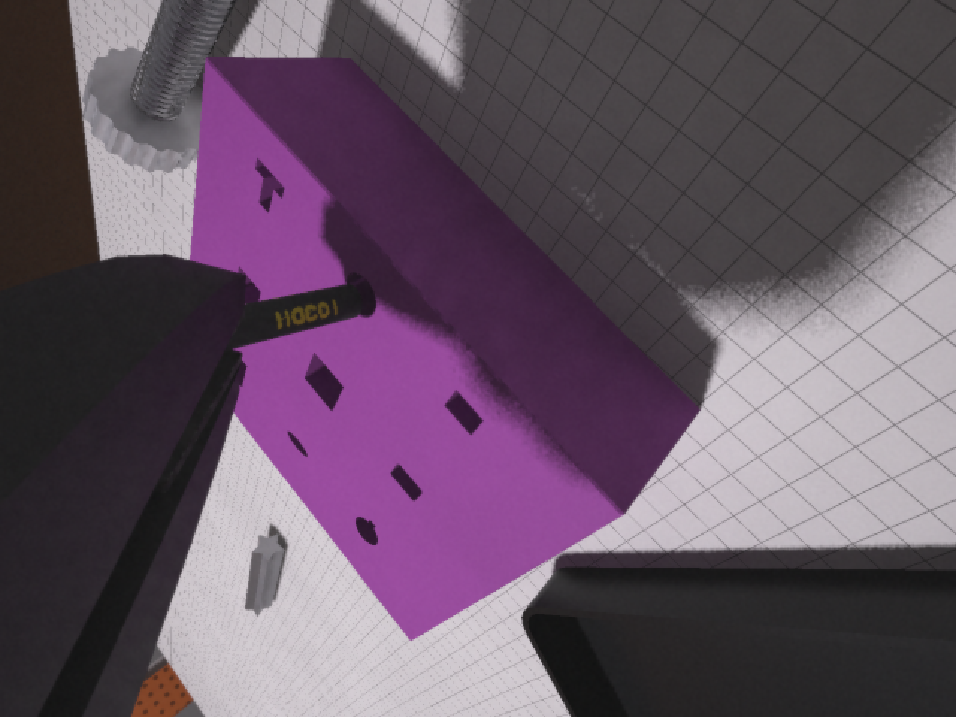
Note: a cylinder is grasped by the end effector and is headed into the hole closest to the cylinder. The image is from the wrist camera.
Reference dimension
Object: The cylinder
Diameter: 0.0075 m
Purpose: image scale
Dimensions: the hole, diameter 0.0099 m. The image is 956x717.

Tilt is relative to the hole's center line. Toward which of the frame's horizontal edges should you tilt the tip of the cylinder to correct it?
Toward the top edge
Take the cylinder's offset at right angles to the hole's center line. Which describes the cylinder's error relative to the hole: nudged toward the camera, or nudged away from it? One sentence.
It's nudged away from the camera.
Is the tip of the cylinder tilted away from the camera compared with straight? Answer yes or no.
yes
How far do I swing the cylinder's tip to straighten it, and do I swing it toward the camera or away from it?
4°, toward the camera
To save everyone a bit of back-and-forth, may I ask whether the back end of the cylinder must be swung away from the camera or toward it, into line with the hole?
Away
